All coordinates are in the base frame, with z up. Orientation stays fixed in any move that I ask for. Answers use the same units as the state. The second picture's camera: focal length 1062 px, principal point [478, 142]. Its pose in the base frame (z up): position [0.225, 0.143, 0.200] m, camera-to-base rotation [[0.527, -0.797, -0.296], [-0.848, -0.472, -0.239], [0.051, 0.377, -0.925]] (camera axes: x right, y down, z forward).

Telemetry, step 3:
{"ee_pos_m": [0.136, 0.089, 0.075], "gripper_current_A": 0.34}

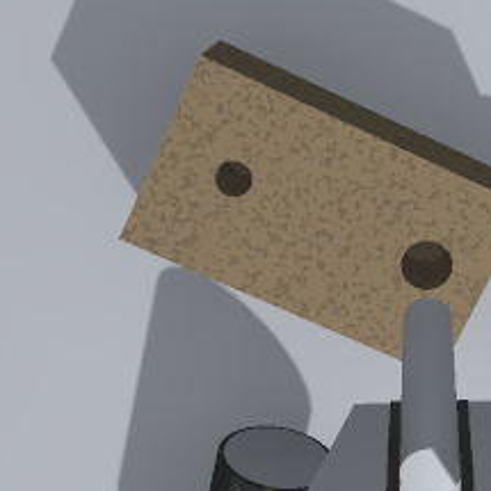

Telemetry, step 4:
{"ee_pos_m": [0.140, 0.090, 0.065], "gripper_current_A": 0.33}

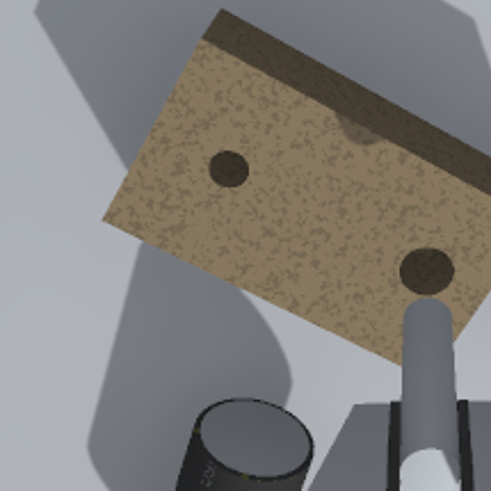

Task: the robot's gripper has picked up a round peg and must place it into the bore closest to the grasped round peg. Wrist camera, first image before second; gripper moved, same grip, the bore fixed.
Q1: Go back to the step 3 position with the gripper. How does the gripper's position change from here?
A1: [-0.004, -0.001, 0.010]
